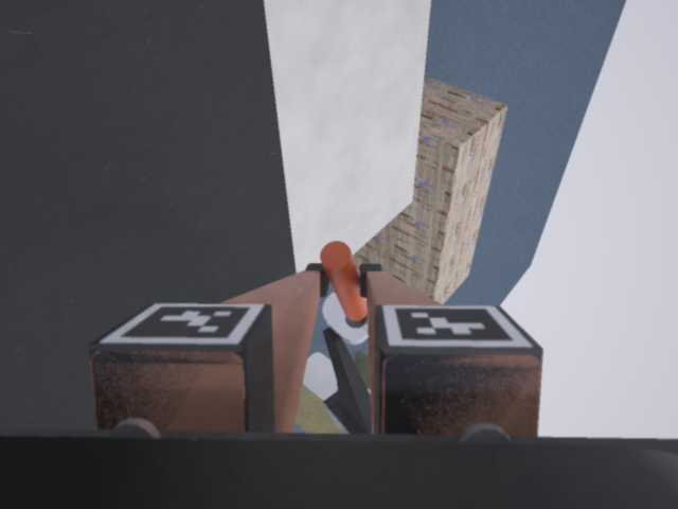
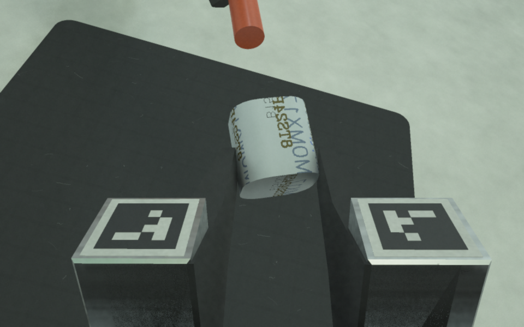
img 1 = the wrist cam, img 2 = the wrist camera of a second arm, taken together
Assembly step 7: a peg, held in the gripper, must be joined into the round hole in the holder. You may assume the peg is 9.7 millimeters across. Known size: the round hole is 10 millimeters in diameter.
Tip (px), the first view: (355, 308)
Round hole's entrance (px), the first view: (355, 316)
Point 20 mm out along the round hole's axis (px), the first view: (355, 310)
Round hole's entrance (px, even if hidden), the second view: (263, 110)
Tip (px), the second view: (249, 37)
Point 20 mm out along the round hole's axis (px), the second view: (252, 53)
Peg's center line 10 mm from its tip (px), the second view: (245, 16)
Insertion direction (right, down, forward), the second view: [0.17, 0.94, -0.29]
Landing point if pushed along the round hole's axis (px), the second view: (263, 110)
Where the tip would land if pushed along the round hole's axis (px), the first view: (355, 317)
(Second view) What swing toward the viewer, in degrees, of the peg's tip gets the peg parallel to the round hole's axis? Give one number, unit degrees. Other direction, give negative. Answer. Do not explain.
-14
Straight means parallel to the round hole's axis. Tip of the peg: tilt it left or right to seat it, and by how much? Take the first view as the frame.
Left by 7°
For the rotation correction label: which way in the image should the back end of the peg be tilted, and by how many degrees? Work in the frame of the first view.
Right, 7°
